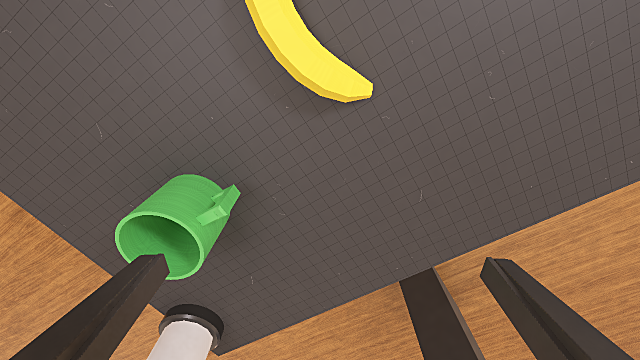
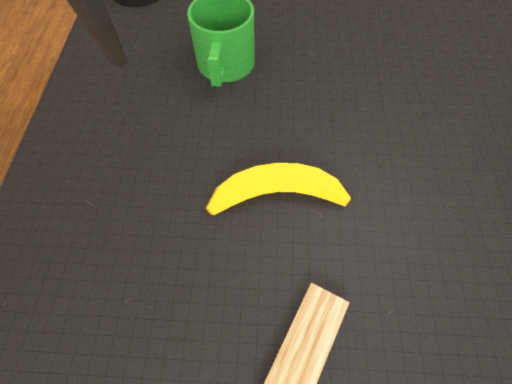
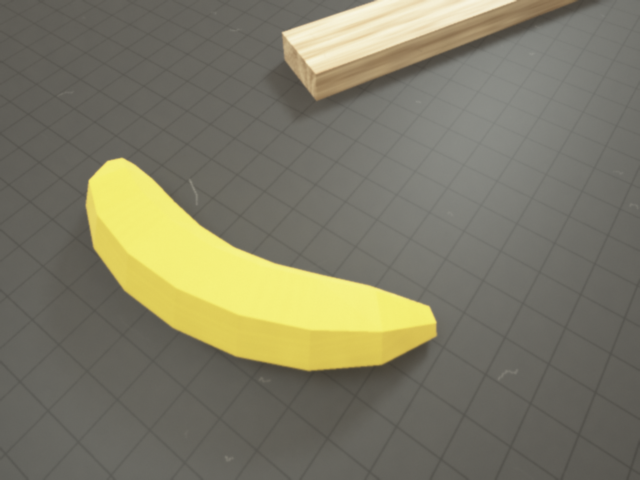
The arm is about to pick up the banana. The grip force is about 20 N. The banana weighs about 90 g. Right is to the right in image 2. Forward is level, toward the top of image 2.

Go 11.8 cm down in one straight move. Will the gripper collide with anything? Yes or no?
No
